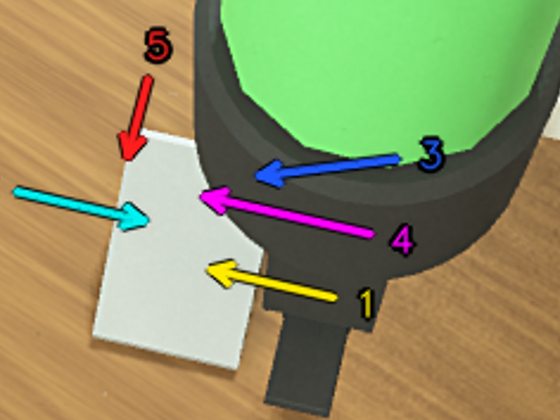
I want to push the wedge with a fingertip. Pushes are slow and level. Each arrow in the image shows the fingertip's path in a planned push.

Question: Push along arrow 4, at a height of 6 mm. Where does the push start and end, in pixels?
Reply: From (370, 234) to (205, 196)

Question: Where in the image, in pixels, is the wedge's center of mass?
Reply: (192, 233)

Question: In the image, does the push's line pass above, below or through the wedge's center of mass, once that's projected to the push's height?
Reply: Above it

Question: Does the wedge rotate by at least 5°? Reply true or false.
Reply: true
